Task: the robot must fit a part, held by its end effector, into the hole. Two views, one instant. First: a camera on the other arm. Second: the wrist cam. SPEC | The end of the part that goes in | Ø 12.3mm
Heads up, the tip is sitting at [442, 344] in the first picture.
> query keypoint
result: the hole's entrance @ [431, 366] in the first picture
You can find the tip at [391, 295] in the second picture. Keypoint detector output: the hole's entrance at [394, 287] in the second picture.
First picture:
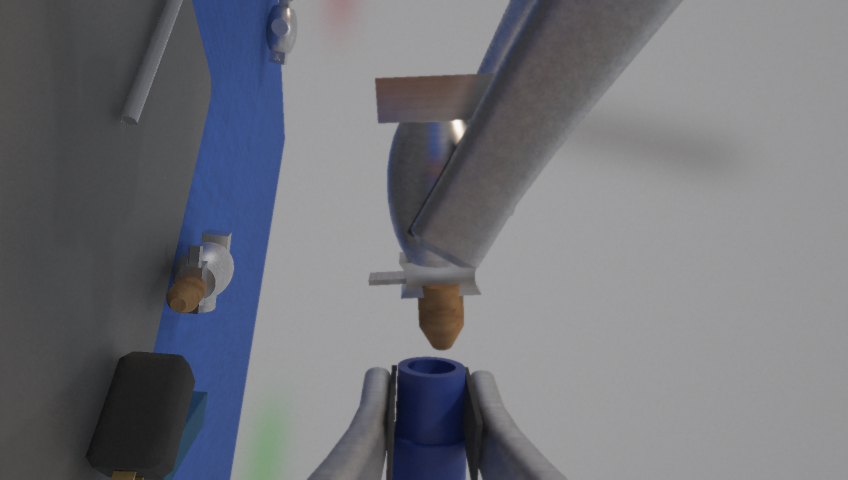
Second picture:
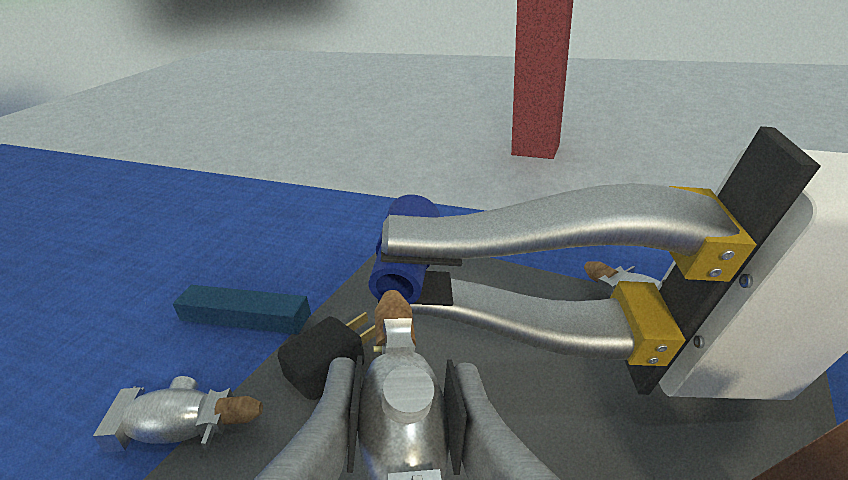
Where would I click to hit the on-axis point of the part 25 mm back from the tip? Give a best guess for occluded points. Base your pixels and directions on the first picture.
[439, 260]
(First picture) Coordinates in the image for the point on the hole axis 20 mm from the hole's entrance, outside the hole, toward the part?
[434, 294]
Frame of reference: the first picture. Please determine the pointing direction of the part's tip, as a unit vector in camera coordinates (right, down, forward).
[0.04, 0.95, 0.32]
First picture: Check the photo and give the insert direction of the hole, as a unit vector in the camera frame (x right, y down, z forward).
[-0.04, 1.00, 0.04]
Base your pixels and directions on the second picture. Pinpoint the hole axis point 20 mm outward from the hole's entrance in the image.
[382, 332]
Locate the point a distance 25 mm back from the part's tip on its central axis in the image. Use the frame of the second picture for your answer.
[397, 361]
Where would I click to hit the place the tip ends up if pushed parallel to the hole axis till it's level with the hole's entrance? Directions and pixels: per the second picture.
[395, 282]
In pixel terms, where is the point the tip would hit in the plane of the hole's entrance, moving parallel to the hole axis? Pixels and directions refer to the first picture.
[441, 366]
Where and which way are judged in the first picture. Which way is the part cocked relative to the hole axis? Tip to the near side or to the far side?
far side
